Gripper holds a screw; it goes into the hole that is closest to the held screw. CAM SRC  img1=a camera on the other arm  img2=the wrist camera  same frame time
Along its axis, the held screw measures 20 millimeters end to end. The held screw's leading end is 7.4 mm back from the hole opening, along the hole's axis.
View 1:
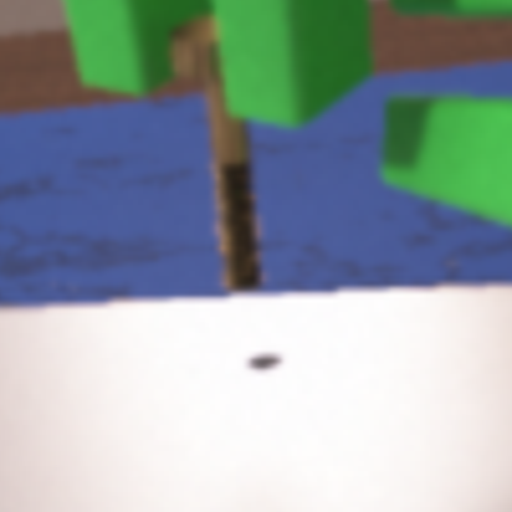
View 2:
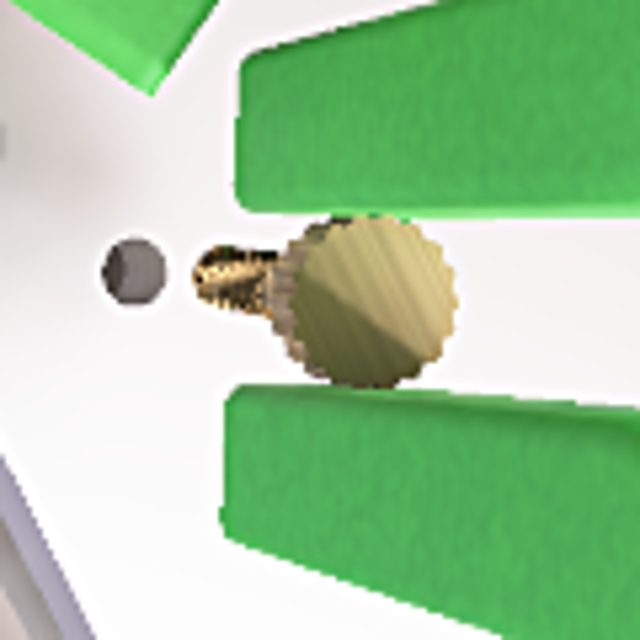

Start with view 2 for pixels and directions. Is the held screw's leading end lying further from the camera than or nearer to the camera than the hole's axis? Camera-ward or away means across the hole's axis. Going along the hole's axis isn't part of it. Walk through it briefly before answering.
View 2: tip at (221, 276), hole at (135, 272)
View 1: tip at (243, 286), hole at (264, 361)
Let g be the gap along the axis, d the offset away from view 2's camera, and s the offset downward in view 2
s ≈ -0.1 mm
In view 2 it looks 4.0 mm out along the axis: 0.37 g + 0.93 d = 4.0
In view 1 it looks 5.8 mm out along the axis: 0.86 g - 0.39 d + 0.34 s = 5.8
Solving: g = 7.4 mm, d = 1.4 mm
So: Further
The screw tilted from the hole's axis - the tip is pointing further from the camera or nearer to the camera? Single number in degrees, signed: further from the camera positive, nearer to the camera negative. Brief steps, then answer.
If it were straight, the screw would be seen about 23° from end-on
It's seen about 18° from end-on
Its tail end leans 23 - 18 = 5° nearer to the camera, so its tip points further from the camera
So: 5
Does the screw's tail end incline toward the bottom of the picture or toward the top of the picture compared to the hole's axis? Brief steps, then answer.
Tip at (221, 276)
20 mm back along its center line: (373, 303)
If it were straight, that would be at (417, 287)
The difference has a component of 18.0 px toward the bottom of the picture
At about 24.89 px/mm, that's 18.0 / 24.89 = 0.7 mm
Its tail end leans asin(0.7 / 20) = 2° that way, so its tip points toward the top of the picture
So: Down
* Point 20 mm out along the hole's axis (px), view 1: (234, 126)
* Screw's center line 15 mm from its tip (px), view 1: (226, 95)
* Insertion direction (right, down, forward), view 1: [0.14, 0.91, 0.39]
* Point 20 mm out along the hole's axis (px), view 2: (309, 282)
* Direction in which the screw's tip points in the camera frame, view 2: [-0.17, -0.09, 0.98]
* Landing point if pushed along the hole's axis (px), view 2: (161, 273)
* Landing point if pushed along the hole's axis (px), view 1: (254, 370)
